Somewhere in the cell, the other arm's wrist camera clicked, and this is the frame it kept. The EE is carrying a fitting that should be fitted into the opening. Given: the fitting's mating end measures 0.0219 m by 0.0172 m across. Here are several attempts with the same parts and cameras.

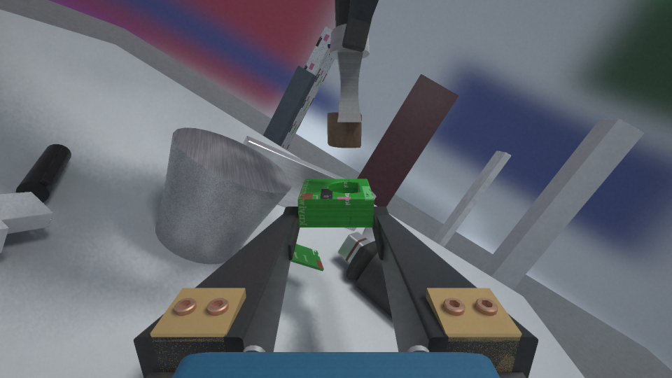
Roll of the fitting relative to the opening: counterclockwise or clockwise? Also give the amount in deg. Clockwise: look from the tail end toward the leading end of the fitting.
0°
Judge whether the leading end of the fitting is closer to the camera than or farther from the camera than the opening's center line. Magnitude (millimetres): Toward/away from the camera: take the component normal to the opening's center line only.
0.0 mm
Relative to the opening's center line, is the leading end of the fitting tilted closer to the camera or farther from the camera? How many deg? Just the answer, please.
0°
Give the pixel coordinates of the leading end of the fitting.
(348, 144)
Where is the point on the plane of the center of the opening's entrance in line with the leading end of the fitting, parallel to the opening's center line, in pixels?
(347, 186)
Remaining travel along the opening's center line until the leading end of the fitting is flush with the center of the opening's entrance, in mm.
23.4 mm

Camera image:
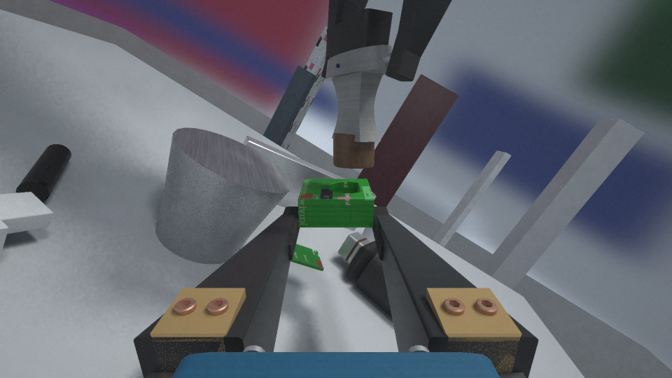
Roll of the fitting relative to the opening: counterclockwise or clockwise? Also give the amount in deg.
Counterclockwise, 27°
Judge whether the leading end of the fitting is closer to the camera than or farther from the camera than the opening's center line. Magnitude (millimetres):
Closer, 7.1 mm
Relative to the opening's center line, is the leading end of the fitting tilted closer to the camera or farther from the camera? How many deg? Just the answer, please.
Closer, 4°
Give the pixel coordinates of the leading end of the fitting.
(354, 165)
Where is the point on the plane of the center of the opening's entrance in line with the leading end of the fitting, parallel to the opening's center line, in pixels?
(353, 190)
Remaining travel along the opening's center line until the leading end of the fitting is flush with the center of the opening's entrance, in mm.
13.8 mm

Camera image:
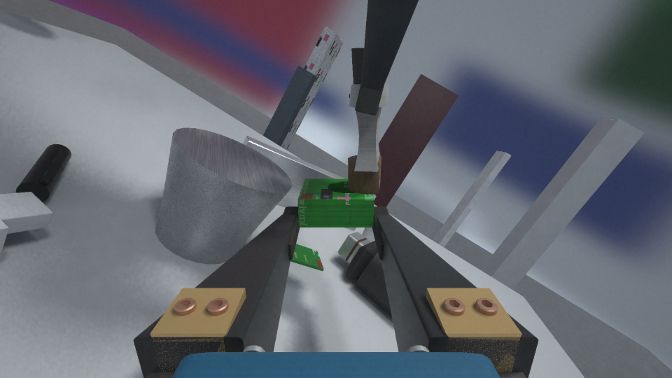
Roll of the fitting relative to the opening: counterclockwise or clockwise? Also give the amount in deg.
Clockwise, 10°
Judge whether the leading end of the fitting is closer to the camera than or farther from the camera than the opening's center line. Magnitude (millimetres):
Closer, 2.5 mm
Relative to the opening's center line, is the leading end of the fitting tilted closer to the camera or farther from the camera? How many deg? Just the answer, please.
Farther, 1°
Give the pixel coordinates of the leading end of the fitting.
(368, 188)
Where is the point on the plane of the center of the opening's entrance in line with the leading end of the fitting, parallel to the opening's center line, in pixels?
(368, 188)
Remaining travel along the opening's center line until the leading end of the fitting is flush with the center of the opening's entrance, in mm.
0.3 mm

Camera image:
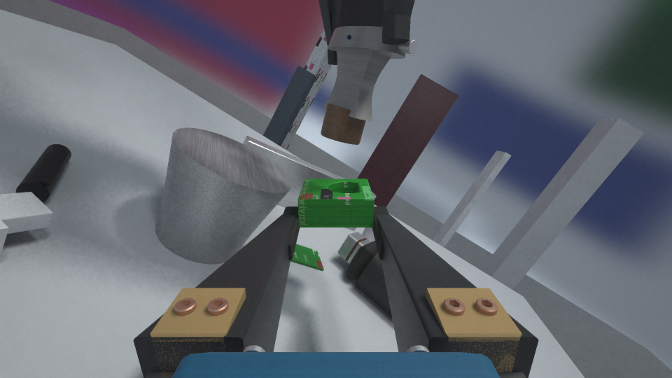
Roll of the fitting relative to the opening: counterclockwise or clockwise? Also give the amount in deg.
Counterclockwise, 35°
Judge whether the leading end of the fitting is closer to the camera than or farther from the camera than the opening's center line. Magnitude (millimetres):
Farther, 0.7 mm
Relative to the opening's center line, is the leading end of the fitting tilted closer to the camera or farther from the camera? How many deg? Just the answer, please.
Closer, 1°
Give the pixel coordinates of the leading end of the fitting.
(340, 139)
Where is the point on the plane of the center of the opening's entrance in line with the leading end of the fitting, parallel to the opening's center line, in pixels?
(340, 186)
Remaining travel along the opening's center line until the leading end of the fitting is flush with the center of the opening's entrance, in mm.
26.2 mm

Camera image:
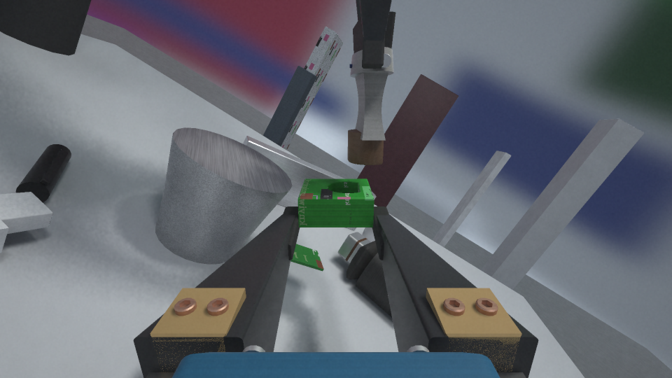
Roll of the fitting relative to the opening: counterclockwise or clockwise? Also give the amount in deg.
Counterclockwise, 4°
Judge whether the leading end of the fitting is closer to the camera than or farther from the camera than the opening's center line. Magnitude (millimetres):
Farther, 1.1 mm
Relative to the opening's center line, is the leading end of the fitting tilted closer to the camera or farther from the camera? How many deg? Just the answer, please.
Closer, 1°
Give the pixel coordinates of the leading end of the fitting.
(367, 161)
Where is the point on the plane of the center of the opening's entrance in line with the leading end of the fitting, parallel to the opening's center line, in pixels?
(367, 186)
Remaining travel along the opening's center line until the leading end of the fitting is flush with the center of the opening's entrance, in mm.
14.4 mm

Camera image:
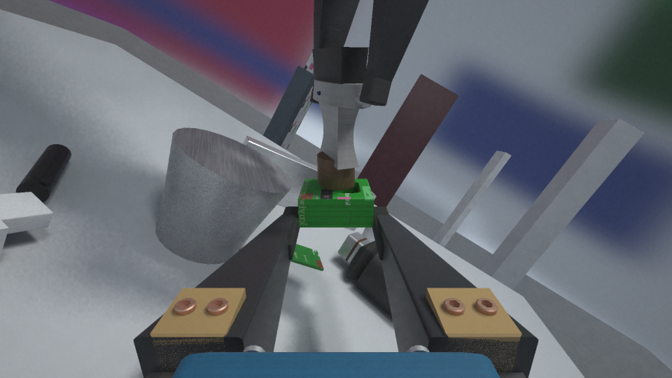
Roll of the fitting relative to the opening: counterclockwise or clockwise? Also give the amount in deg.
Counterclockwise, 21°
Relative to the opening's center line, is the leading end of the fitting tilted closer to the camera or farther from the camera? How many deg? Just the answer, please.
Farther, 5°
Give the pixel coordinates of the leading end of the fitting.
(337, 183)
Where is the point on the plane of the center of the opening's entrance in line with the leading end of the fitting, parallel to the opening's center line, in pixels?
(337, 186)
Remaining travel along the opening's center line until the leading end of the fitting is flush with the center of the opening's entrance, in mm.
2.1 mm
